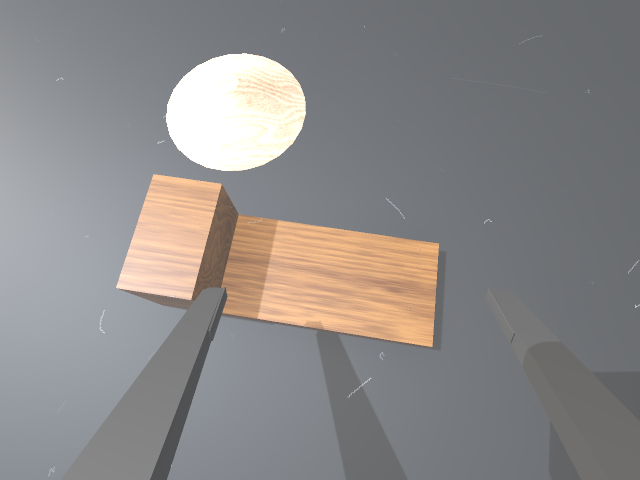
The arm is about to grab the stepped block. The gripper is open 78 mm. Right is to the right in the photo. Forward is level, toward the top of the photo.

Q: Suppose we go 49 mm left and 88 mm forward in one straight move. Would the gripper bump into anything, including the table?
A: No
